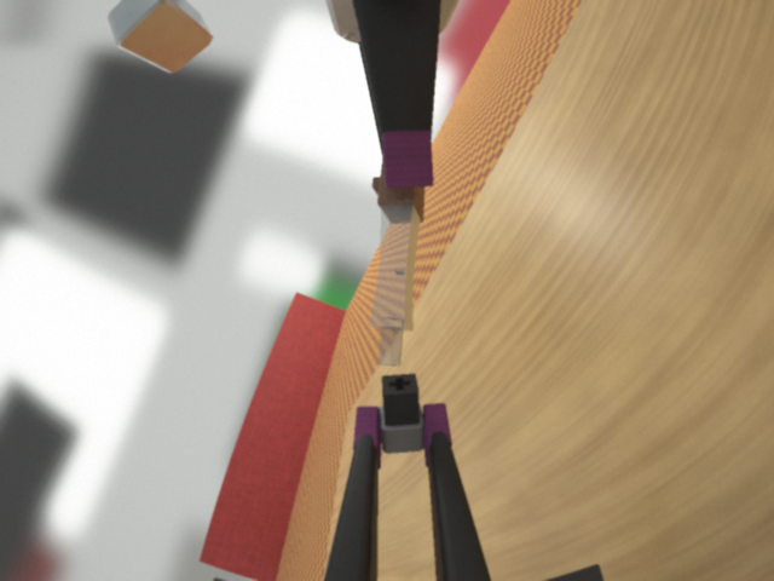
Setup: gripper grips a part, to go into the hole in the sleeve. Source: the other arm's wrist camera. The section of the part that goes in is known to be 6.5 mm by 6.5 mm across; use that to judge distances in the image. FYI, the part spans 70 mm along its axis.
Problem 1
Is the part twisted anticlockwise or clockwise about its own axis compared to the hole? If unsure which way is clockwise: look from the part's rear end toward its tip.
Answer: clockwise
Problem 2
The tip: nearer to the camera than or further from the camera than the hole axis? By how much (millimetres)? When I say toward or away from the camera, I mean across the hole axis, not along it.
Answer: 1.3 mm further
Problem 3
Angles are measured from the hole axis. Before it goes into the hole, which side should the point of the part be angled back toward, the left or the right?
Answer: It should be angled back toward the right.
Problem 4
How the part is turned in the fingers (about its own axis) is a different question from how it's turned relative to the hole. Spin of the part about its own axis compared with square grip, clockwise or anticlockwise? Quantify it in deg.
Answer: 21 degrees clockwise
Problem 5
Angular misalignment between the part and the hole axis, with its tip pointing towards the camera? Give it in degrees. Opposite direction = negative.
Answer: 29
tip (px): [389, 365]
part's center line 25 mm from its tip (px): [395, 285]
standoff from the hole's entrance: 6.2 mm
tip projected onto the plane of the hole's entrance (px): [390, 382]
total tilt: 30 degrees
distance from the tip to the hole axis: 3.2 mm
